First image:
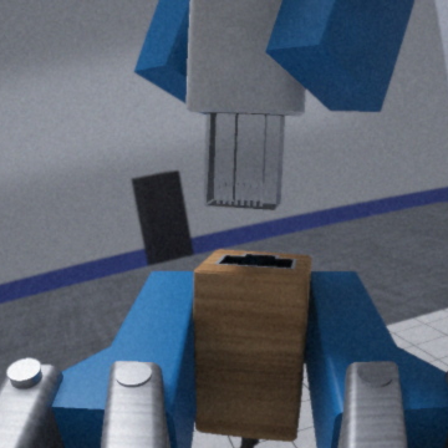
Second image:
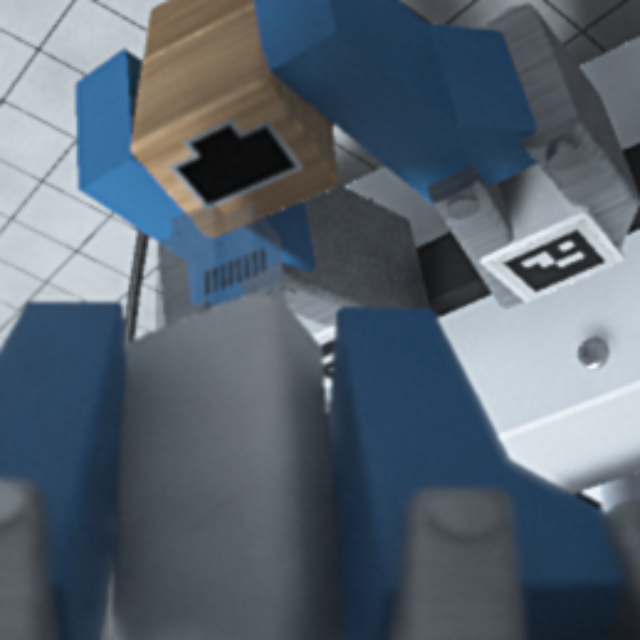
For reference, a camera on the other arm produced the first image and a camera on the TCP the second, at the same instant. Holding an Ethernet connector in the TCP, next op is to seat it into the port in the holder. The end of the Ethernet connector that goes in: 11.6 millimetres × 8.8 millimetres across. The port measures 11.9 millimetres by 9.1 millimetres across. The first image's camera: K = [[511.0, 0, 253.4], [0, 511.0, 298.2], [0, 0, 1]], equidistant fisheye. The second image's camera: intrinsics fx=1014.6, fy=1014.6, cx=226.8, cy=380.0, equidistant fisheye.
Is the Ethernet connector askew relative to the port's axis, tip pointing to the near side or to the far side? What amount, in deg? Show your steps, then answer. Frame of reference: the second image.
If it were straight, the Ethernet connector would be seen about 45° from end-on
It's seen about 47° from end-on
Its tail end leans 47 - 45 = 2° to the far side, so its tip points to the near side
So: 2 deg to the near side

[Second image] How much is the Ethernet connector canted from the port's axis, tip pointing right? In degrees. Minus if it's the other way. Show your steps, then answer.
Tip at [219, 239]
30 mm back along its center line: [225, 483]
If it were straight, that would be at [211, 476]
The difference has a component of 14.1 px right
At about 11.12 px/mm, that's 14.1 / 11.12 = 1.3 mm
Its tail end leans asin(1.3 / 30) = 2° that way, so its tip points left
So: -2

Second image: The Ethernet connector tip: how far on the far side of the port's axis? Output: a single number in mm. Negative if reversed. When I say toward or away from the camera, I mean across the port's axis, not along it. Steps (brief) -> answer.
The second image: tip at [219, 239], port at [236, 166]
The first image: tip at [243, 204], port at [257, 261]
Let g be the gap along the axis, d the offset away from the second image's camera, and s the offset to the right in the second image
s ≈ -1.7 mm
In the second image it looks 7.8 mm out along the axis: 0.65 g + 0.76 d + 0.01 s = 7.8
In the first image it looks 9.3 mm out along the axis: 0.98 g - 0.17 d - 0.14 s = 9.3
Solving: g = 9.6 mm, d = 2.1 mm
So: 2.1

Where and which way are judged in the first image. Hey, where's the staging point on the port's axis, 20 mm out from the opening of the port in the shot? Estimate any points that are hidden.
[261, 142]

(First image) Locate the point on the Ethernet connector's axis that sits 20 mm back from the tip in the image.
[247, 82]

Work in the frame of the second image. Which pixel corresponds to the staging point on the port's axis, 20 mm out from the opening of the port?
[233, 298]

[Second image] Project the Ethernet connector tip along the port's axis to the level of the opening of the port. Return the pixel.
[221, 180]

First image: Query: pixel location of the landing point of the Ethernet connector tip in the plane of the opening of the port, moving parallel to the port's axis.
[241, 261]
